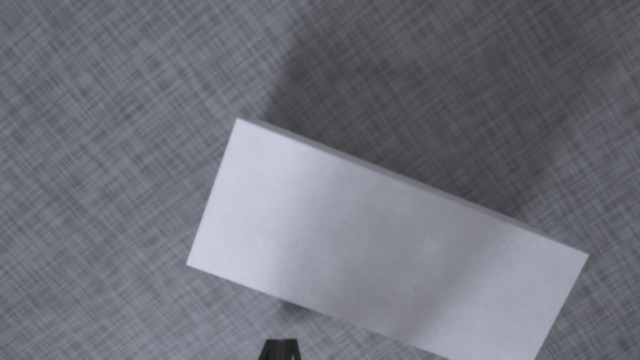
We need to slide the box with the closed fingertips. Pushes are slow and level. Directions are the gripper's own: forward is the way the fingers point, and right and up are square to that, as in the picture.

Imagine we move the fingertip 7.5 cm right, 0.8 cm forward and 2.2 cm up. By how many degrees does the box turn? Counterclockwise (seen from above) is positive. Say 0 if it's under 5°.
20
